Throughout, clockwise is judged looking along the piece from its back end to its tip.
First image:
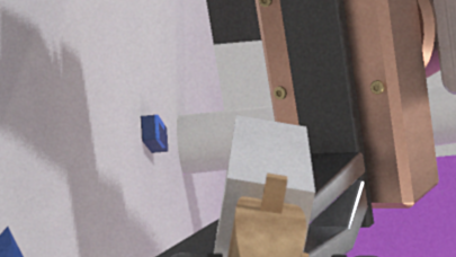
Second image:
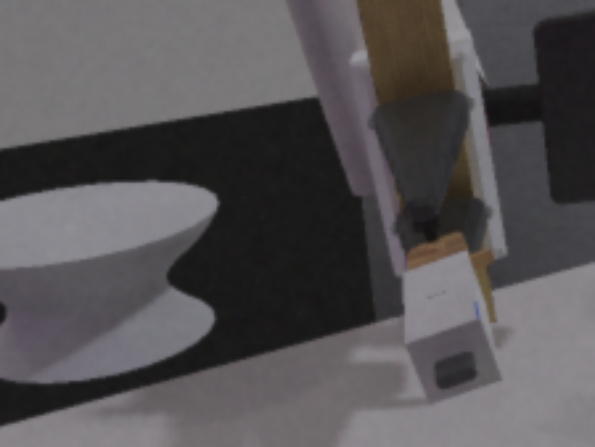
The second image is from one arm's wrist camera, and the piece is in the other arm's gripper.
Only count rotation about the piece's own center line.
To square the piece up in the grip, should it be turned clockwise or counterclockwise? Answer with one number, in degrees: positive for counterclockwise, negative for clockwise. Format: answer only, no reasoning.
9.0
